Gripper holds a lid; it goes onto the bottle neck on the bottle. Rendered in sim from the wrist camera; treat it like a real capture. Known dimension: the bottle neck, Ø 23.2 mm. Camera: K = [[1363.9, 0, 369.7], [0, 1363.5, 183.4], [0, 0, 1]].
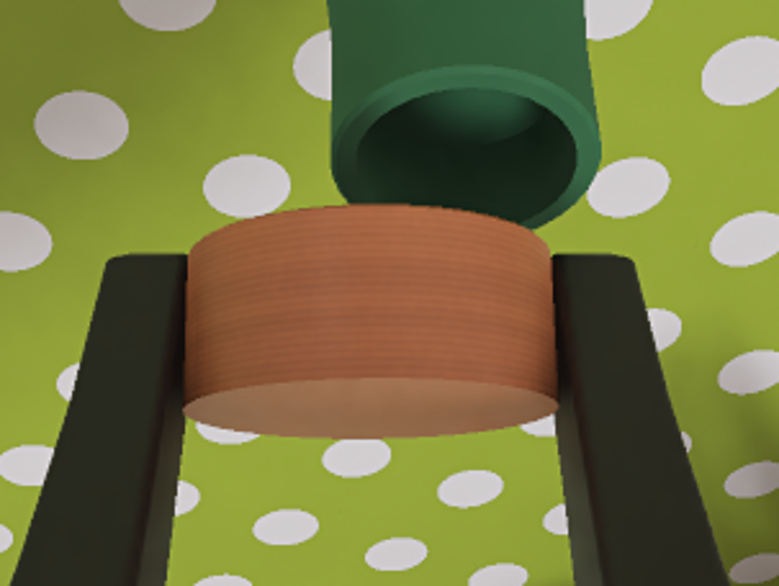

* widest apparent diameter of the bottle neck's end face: 261 px
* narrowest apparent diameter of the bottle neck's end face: 170 px
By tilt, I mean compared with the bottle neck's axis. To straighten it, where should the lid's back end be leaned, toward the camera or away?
It should be leaned toward the camera.
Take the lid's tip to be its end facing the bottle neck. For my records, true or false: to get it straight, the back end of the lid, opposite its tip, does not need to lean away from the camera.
True
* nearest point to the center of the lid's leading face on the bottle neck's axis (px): (471, 258)
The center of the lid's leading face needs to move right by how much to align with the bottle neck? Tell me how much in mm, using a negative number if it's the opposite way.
+8.2
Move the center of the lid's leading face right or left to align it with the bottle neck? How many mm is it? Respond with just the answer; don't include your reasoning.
8.2 mm right
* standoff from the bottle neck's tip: 9.9 mm
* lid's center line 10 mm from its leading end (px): (370, 381)
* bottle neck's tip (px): (465, 165)
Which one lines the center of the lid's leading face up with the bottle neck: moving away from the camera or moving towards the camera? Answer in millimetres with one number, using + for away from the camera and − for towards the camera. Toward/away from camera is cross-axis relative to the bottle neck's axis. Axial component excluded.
+0.4
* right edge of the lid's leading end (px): (549, 253)
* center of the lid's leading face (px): (369, 257)
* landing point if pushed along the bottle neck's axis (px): (369, 165)
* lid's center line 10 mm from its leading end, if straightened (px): (369, 363)
